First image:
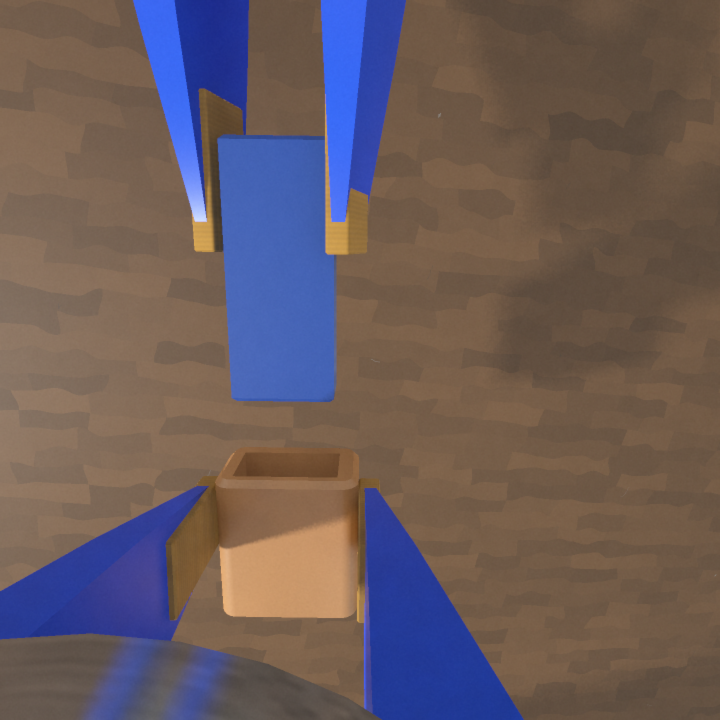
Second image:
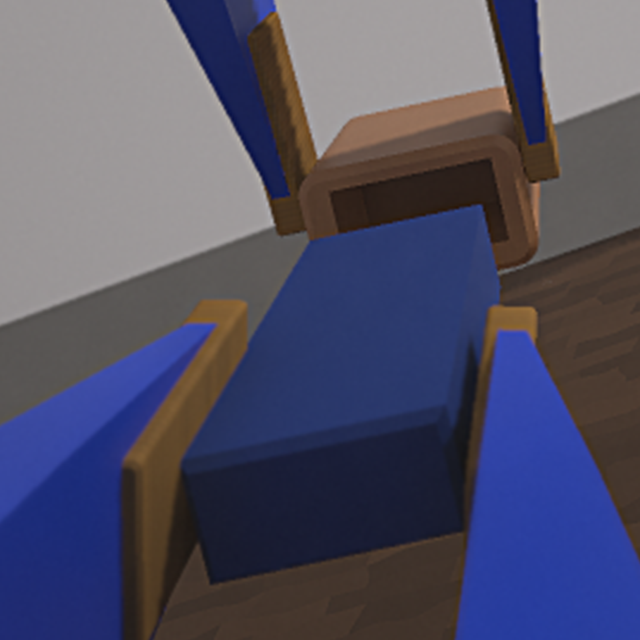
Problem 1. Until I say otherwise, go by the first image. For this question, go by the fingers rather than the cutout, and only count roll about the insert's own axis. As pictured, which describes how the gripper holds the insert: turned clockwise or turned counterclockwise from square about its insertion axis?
It's held turned counterclockwise from square.
